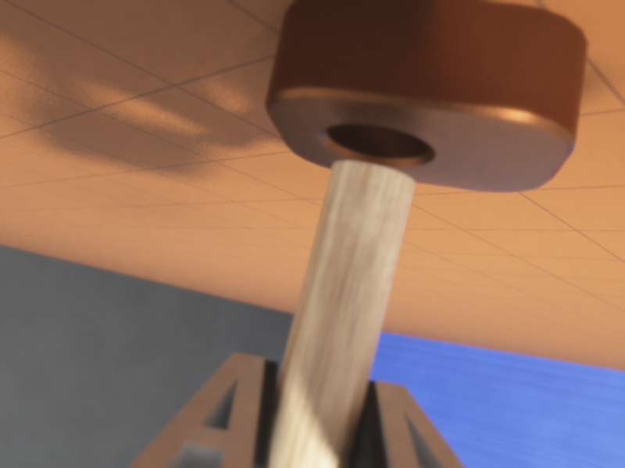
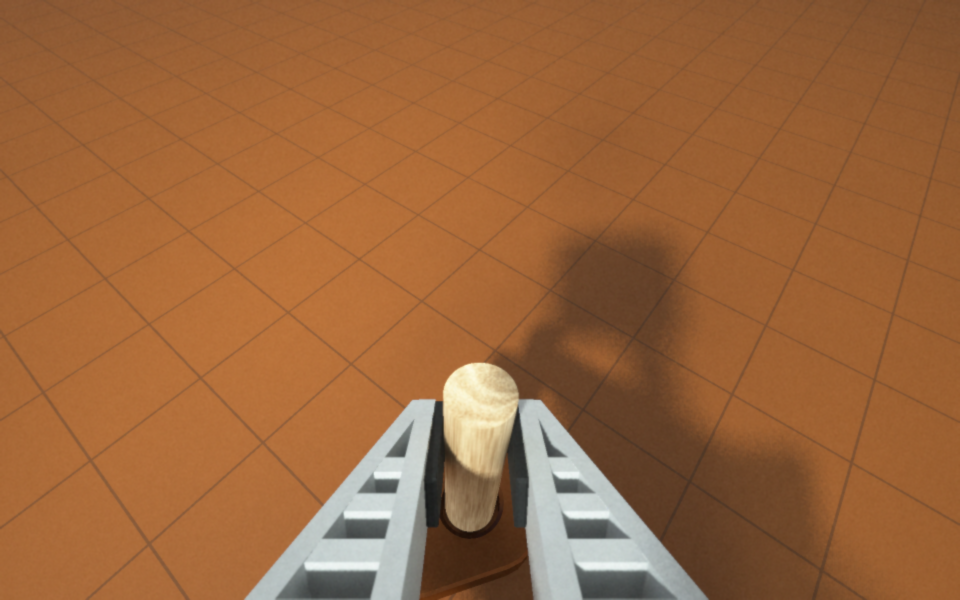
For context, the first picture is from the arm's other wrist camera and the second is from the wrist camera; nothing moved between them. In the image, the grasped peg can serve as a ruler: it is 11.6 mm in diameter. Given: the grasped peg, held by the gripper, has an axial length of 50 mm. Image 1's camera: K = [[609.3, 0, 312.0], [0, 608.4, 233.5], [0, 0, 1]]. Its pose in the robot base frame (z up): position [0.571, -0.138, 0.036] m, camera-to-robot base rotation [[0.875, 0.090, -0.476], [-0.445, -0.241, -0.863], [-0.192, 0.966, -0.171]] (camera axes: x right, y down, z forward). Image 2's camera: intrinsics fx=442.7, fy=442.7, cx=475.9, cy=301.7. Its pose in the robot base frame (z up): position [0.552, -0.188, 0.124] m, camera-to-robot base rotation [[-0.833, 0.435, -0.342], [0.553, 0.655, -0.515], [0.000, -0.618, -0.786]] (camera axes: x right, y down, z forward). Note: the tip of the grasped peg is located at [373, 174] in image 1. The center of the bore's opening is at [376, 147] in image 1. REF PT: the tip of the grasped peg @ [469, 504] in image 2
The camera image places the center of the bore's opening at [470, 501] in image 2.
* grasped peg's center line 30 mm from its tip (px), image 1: [320, 391]
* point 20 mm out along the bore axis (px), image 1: [350, 286]
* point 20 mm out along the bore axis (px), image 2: [469, 476]
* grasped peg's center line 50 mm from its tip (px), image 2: [480, 395]
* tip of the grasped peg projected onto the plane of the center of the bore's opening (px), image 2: [470, 509]
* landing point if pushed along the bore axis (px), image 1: [379, 143]

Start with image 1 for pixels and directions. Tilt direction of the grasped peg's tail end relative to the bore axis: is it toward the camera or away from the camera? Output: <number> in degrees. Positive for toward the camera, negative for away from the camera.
-4

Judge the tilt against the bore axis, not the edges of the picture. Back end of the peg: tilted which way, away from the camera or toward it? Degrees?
Away from the camera, 4°

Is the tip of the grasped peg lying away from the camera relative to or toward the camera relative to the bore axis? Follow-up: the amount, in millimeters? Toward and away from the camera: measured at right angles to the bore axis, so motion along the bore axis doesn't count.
toward, 2 mm

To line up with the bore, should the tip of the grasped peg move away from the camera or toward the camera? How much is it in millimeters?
away, 2 mm
